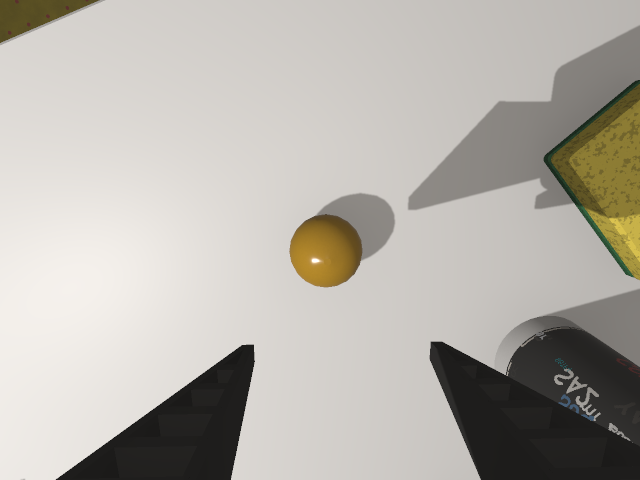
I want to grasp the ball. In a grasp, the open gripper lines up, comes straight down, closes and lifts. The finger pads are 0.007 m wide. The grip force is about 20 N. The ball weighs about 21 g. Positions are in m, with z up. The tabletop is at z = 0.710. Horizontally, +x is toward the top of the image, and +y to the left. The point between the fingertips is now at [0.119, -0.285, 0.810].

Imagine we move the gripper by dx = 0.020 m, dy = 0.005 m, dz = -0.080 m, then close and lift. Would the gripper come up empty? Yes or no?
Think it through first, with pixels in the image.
Open fingertips: [265, 241] and [378, 240]
Their height above the table: 0.020 m
Way in: clear.
The fingers overlap it by 0.020 m from their tips.
Width at the pads: 0.039 m
Once gripped, the pads press on it about 10° from head-on.
Weight: about 21 g
Center of mass: [325, 250], 0.006 m horizontally from the middle of where it's gripped
The pads can hold that.
Answer: No

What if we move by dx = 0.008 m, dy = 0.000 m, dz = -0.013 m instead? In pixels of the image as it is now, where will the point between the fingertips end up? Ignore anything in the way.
[340, 314]

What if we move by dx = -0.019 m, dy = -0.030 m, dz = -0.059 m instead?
[388, 322]

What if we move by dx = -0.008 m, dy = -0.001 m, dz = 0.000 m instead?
[346, 370]

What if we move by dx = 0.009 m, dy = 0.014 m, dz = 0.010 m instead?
[303, 345]
